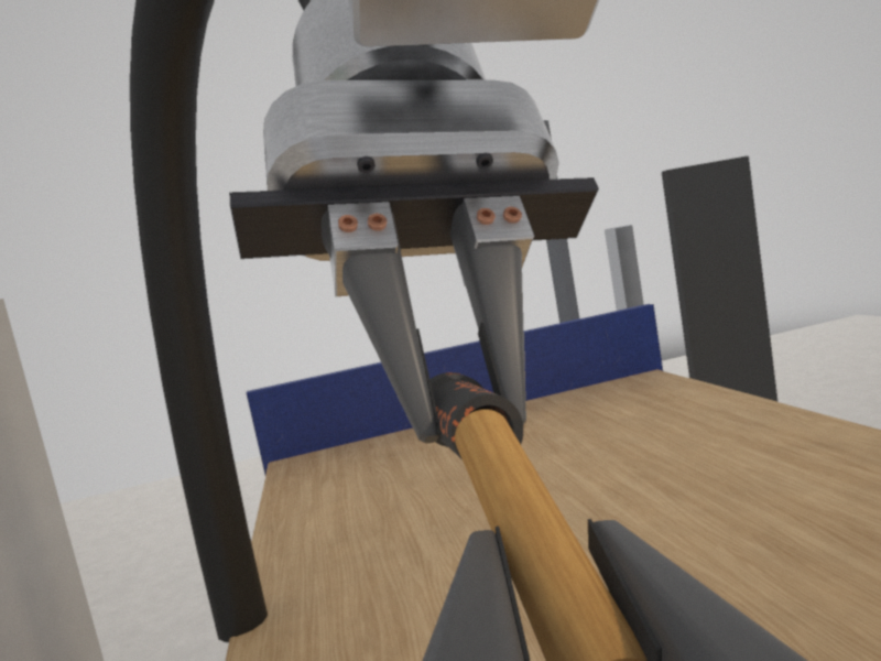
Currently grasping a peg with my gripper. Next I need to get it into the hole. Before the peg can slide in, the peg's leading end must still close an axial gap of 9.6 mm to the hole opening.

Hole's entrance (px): (488, 432)
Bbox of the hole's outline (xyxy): [461, 405, 513, 458]
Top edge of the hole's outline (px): (488, 405)
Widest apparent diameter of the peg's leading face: 56 px
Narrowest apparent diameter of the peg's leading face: 47 px
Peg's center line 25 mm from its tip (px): (518, 506)
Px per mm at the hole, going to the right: 4.3
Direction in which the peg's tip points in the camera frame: [-0.19, -0.35, 0.92]
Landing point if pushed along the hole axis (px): (469, 426)
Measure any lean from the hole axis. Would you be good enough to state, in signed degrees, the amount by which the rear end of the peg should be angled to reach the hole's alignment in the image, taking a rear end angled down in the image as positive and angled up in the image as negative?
-18°
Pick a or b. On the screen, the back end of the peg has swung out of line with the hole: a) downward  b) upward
a
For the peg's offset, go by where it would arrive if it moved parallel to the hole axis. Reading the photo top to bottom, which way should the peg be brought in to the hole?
Toward the bottom
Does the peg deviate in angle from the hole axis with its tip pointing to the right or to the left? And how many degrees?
1° right
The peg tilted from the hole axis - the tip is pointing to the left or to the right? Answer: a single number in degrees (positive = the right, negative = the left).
1
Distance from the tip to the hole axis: 4.5 mm
